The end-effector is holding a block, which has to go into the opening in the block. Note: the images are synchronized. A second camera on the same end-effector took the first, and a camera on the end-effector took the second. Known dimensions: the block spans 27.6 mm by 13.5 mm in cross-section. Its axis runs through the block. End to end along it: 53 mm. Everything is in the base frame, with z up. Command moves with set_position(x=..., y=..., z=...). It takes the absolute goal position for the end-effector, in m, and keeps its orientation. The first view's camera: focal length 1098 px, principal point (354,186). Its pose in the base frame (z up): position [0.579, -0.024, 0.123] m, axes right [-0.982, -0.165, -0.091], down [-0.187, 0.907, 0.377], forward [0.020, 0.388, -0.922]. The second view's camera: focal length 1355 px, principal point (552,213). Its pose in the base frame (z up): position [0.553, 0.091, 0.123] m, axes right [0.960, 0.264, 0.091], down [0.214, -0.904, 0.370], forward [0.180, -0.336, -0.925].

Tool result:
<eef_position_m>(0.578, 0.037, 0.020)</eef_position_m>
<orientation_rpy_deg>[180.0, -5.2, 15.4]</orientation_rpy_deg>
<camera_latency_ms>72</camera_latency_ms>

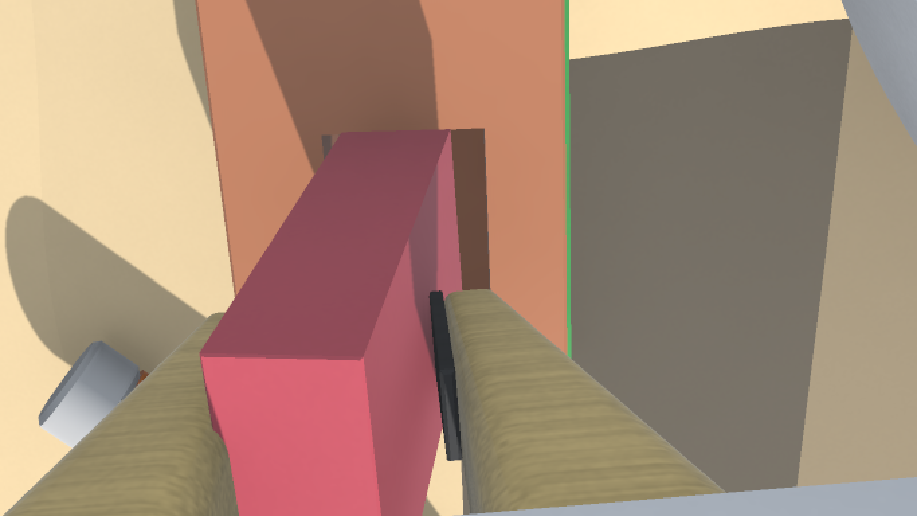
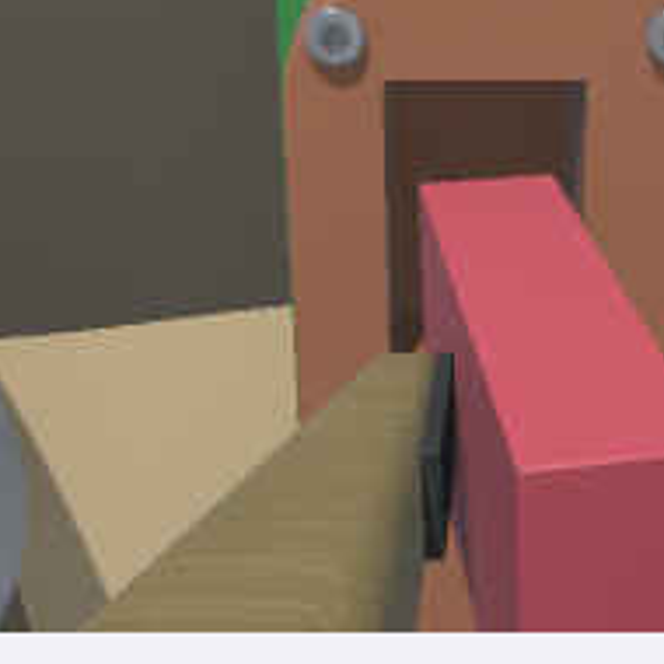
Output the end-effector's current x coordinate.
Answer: 0.578 m
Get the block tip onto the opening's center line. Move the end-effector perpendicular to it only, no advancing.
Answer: set_position(x=0.577, y=0.042, z=0.020)
